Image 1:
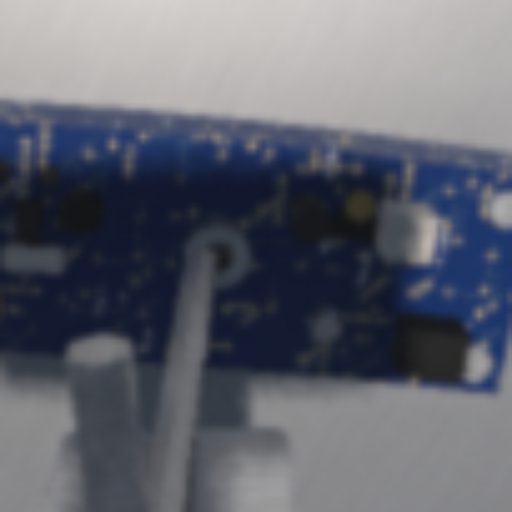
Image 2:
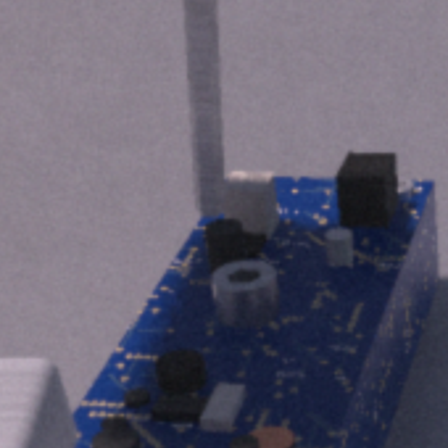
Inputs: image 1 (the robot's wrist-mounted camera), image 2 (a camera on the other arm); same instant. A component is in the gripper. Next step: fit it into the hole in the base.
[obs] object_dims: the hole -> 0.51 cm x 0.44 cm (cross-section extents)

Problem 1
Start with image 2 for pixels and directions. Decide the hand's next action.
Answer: Swing the component's tail end 5 deg left and 6 deg away from the camera, pivoting on its leading end. Turn it 9 deg clockwise, as seen from its tail end. Move the component 3.5 mm right and 1.8 mm away from the camera. Then guide it straight in.
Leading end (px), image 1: (201,261)
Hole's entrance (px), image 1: (217,257)
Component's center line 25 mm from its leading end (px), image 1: (189,344)
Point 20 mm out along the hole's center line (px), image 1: (223,302)
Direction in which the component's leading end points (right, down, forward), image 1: [0.03, -0.57, 0.82]
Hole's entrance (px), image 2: (243,275)
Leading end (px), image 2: (210,211)
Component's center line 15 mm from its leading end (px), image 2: (205,114)
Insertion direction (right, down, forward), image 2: [0.03, 0.83, 0.56]
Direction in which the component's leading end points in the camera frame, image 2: [-0.07, 0.77, 0.63]
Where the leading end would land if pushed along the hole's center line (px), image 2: (220,283)
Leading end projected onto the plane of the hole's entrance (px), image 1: (199,238)
